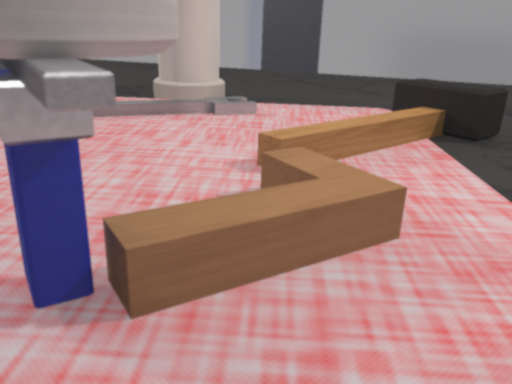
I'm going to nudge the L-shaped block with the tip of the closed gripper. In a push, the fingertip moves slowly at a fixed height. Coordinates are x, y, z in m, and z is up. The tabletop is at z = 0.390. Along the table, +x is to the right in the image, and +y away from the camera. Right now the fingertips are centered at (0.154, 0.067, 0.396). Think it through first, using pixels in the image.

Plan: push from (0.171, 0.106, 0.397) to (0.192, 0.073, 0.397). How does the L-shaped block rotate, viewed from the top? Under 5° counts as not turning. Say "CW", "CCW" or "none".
Center of mass: (283, 213)
Path: (140, 229) to (177, 272)
Looking along the push, its line passes 0.055 m right of the center of mass.
Pushing on the right turns it counterclockwise.
Answer: CCW
